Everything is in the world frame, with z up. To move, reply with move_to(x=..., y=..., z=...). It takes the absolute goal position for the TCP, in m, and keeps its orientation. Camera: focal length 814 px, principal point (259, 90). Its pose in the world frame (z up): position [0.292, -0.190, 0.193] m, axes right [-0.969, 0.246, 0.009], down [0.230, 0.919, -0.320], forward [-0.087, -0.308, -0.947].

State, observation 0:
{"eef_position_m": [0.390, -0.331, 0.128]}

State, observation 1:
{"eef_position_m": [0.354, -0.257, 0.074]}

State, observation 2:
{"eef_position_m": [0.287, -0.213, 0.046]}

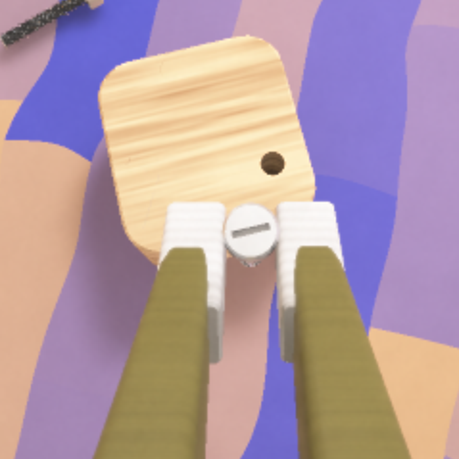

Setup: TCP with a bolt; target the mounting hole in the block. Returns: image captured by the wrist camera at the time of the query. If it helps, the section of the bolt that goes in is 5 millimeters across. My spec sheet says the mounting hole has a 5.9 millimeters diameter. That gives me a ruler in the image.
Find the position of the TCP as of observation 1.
[0.354, -0.257, 0.074]
